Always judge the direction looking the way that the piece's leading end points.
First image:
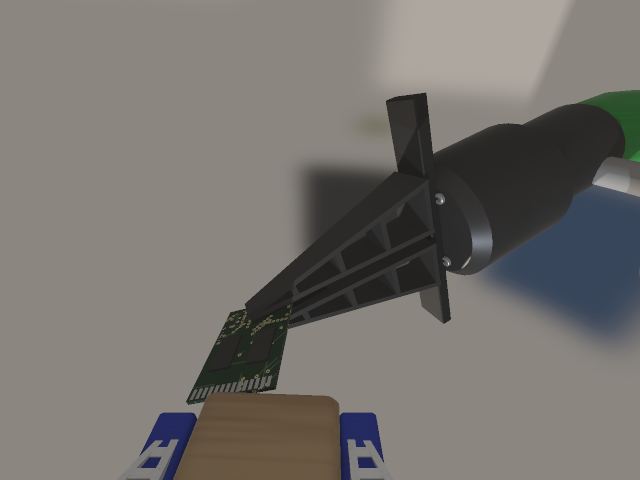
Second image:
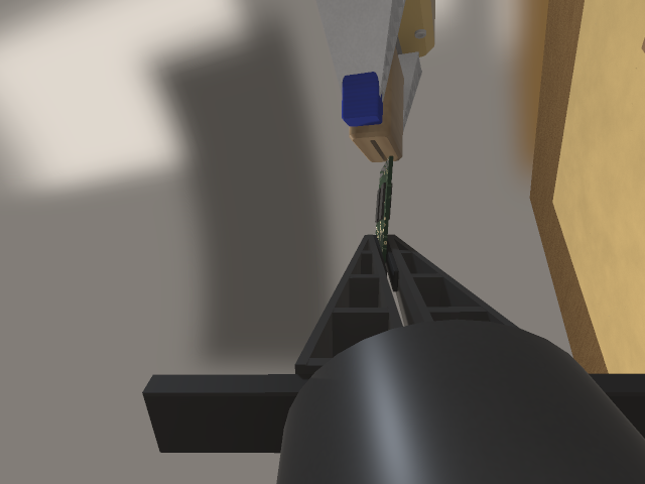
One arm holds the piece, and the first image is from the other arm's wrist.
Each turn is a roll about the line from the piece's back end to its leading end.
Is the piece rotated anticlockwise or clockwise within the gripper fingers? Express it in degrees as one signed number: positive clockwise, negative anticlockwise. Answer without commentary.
0
